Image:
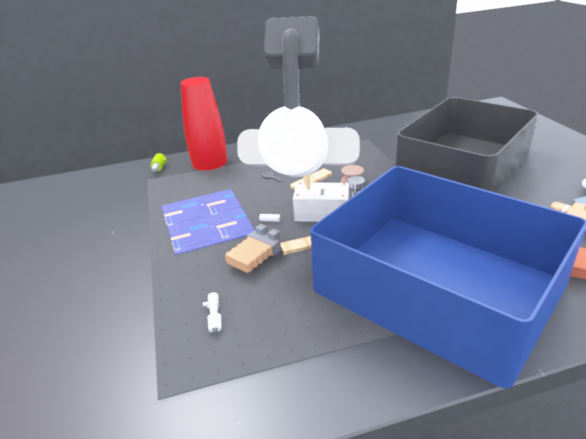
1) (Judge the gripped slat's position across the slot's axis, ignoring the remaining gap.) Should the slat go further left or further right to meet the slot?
right
